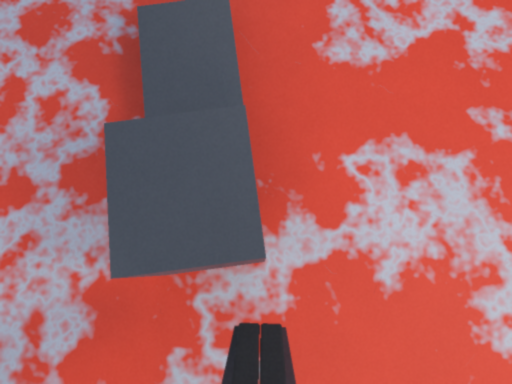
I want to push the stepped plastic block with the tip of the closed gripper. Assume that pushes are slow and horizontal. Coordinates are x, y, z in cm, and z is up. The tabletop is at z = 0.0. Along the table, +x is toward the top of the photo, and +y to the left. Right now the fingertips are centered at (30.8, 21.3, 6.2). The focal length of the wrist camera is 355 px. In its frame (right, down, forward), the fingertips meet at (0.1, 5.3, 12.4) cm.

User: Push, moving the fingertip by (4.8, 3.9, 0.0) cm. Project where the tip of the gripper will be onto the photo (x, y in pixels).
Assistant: (156, 207)

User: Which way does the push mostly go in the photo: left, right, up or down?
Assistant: up

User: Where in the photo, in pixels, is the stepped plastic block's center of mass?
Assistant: (196, 163)

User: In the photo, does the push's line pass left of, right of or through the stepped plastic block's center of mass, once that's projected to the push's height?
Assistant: Left of it

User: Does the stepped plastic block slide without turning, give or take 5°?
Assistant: No
